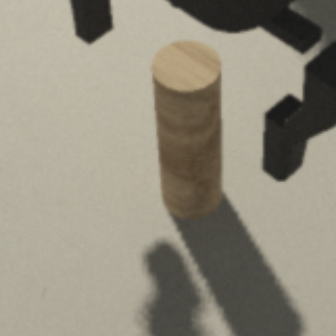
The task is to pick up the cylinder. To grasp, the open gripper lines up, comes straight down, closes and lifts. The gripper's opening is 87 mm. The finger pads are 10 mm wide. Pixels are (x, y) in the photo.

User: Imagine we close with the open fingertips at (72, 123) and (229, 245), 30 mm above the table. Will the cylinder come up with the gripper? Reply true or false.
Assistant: false
